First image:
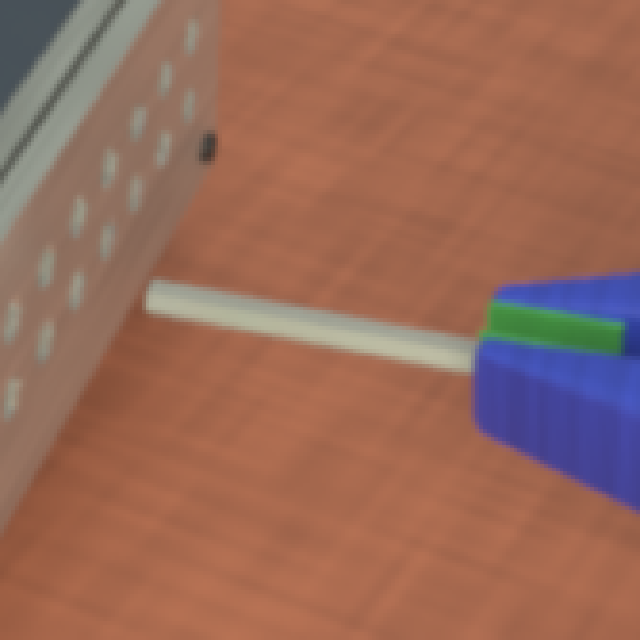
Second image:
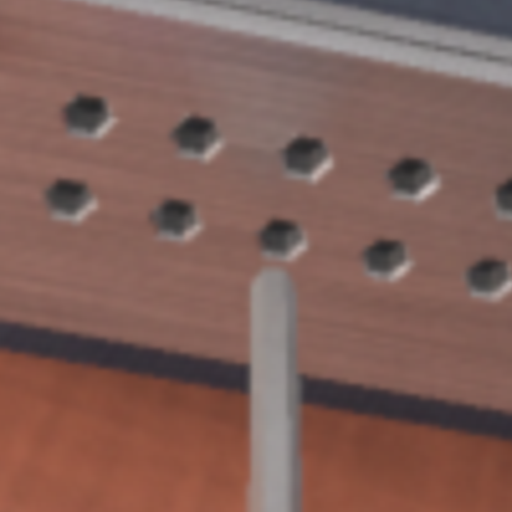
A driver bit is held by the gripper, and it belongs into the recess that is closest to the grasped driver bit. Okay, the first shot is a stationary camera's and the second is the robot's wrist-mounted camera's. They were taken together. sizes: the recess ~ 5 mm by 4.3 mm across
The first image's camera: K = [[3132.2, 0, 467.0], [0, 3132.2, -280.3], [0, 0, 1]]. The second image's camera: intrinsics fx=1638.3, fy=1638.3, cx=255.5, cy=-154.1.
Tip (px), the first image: (149, 296)
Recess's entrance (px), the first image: (77, 288)
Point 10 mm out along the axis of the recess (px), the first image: (155, 303)
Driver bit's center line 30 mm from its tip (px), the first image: (387, 341)
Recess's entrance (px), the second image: (281, 240)
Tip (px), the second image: (273, 283)
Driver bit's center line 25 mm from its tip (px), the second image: (275, 471)
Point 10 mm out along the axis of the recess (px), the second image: (282, 302)
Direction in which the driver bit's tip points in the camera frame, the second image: [0.00, -0.41, 0.91]
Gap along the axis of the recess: 9.7 mm
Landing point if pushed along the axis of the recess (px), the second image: (272, 223)
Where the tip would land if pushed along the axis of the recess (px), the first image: (74, 282)

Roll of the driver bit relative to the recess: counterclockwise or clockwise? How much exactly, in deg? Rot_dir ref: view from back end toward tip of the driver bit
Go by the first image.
Unclear from this view: somewhere between 7° counterclockwise and 39° counterclockwise. I'd look again from closer, or from another side.

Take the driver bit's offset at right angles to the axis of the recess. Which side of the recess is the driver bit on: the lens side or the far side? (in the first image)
the lens side
